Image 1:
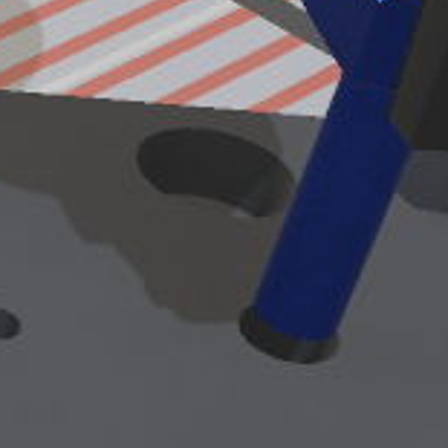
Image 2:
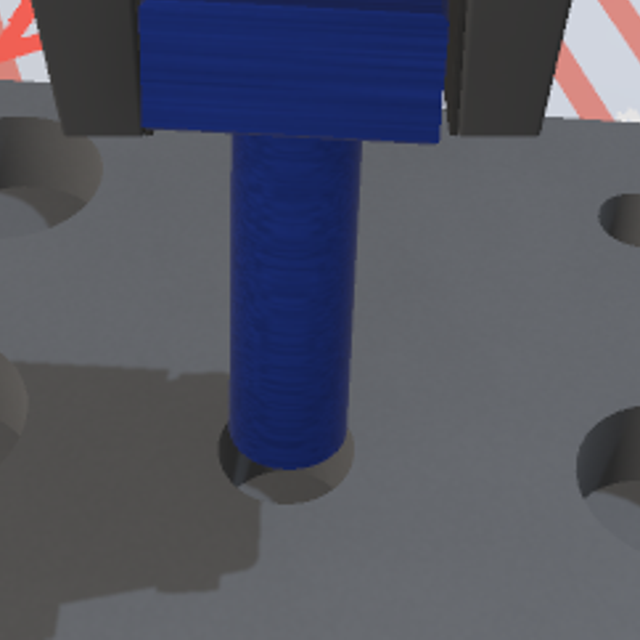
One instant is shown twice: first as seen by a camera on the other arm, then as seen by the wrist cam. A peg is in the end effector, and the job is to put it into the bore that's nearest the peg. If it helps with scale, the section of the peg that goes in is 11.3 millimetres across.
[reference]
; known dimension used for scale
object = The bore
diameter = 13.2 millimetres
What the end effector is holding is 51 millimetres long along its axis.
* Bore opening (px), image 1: (289, 332)
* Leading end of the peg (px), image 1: (295, 313)
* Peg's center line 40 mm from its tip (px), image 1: (405, 44)
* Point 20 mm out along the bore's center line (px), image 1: (326, 202)
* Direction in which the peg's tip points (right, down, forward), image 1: [-0.42, 0.77, 0.49]
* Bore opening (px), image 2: (286, 447)
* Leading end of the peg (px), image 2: (288, 426)
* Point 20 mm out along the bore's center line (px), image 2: (288, 295)
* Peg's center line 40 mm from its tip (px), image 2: (299, 60)
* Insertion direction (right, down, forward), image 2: [-0.01, 0.83, 0.55]
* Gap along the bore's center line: 3.1 mm
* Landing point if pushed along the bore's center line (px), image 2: (287, 447)
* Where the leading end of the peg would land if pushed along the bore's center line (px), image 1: (290, 332)
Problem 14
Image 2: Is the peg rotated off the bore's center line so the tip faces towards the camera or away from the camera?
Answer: Towards
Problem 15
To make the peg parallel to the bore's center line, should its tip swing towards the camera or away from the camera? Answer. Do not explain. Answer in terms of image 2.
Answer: Away
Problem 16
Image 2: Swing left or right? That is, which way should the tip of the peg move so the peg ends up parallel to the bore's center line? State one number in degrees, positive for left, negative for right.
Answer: -1
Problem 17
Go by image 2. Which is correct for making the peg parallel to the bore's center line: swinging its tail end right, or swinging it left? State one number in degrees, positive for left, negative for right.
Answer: +1
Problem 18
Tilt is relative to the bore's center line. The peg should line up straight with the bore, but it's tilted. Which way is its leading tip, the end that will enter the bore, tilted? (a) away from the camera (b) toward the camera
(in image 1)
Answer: b
